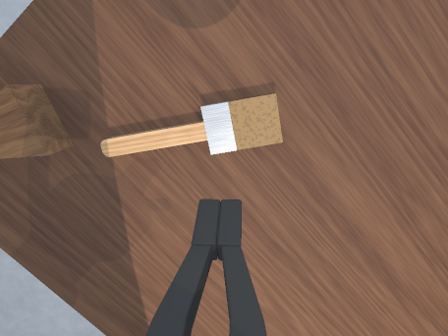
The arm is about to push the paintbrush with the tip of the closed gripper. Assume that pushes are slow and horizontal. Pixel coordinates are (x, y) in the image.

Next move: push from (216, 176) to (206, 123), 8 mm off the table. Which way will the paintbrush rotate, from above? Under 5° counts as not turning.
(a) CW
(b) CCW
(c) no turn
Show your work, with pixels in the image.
In the image, it goes mostly up.
The center of mass is at (208, 129).
The push's line passes through the center of mass.
Pushing up, through the center of mass, slides it with almost no turn.
Answer: c
